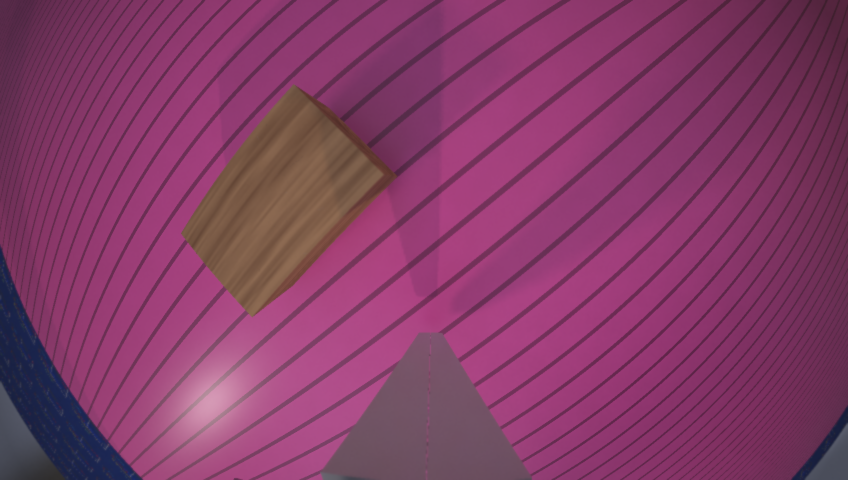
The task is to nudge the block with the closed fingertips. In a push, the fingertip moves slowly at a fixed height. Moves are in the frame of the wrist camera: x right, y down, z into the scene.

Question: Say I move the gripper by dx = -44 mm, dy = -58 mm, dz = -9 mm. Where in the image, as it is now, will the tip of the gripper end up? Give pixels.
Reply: [323, 201]

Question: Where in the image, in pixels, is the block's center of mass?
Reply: [289, 202]

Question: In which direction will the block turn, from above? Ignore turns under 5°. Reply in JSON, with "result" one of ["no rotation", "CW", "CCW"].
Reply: {"result": "CCW"}
